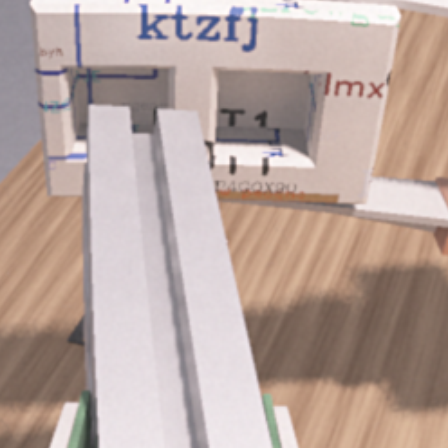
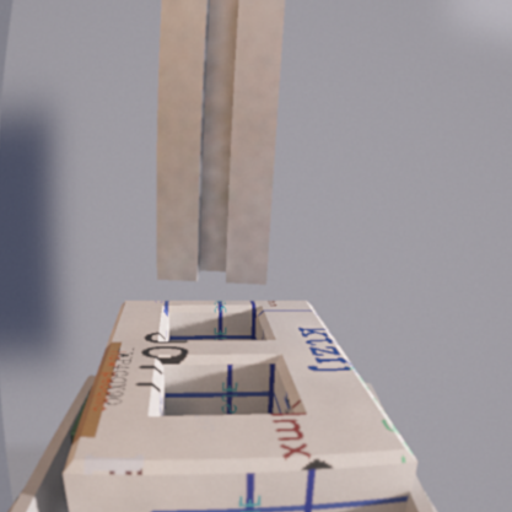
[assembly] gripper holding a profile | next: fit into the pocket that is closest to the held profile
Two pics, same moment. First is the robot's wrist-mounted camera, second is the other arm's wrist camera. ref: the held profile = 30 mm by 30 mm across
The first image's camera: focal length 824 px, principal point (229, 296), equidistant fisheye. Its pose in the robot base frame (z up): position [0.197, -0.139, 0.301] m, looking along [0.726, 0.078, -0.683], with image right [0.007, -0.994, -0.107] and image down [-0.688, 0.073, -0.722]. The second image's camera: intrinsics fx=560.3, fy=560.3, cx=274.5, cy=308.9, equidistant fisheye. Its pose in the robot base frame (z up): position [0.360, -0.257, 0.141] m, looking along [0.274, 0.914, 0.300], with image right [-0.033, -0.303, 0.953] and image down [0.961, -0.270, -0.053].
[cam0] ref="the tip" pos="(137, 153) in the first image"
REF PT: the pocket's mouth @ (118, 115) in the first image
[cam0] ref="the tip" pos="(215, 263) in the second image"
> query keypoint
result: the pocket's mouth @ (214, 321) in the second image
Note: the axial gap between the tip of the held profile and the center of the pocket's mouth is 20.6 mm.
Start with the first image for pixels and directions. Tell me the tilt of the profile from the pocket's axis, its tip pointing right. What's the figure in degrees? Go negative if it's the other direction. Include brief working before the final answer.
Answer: Tip at (137, 153)
50 mm back along its center line: (149, 268)
If it were straight, that would be at (124, 268)
The difference has a component of 24.9 px right
At about 4.19 px/mm, that's 24.9 / 4.19 = 5.9 mm
Its tail end leans asin(5.9 / 50) = 7° that way, so its tip points left
Final answer: -7
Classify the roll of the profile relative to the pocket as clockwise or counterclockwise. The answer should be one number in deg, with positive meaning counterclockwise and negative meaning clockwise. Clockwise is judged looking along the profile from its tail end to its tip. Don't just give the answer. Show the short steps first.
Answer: Across its tip, its midline runs from (85, 150) to (189, 156)
Matched to the pocket, that would run from (85, 156) to (190, 150)
So it's rolled about 7° clockwise
Final answer: -7
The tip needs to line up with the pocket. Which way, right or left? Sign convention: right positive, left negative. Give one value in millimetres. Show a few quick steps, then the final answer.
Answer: Tip at (137, 153), pocket at (118, 115)
Gap along the axis ≈ 20.6 mm
Pushed straight in, it lands at (142, 116)
Its miss has a component of 23.9 px right
Scale that way ≈ 3.27 px/mm
Offset = 23.9 / 3.27 = 7.3 mm
Final answer: -7.3
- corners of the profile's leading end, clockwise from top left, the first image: (89, 104), (197, 111), (182, 197), (81, 193)
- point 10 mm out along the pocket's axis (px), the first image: (115, 132)
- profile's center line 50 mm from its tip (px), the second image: (221, 92)
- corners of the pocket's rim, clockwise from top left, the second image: (168, 307), (256, 307), (268, 337), (165, 338)
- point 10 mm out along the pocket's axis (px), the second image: (215, 291)
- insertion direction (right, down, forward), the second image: [-0.04, 0.95, 0.30]
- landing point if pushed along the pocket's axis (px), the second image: (214, 329)
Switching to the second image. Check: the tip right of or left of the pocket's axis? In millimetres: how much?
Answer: 0.0 mm
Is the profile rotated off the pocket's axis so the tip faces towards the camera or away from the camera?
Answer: away
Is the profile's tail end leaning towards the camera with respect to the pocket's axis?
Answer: yes
